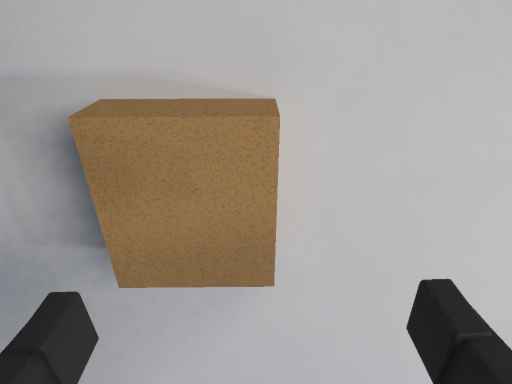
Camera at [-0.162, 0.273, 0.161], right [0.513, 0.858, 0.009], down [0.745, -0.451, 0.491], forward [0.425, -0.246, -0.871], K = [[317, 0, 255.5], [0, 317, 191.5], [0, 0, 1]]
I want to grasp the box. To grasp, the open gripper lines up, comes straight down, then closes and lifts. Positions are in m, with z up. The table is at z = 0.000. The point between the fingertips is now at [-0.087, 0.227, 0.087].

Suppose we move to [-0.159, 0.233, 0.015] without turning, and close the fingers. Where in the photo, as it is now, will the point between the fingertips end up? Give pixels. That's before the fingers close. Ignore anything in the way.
[178, 72]

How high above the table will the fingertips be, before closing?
0.015 m

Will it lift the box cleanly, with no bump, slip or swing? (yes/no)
no

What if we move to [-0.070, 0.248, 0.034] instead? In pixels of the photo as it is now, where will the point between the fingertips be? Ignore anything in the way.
[306, 226]

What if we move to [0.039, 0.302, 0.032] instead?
[467, 313]

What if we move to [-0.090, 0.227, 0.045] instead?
[246, 230]

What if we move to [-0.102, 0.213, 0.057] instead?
[203, 242]
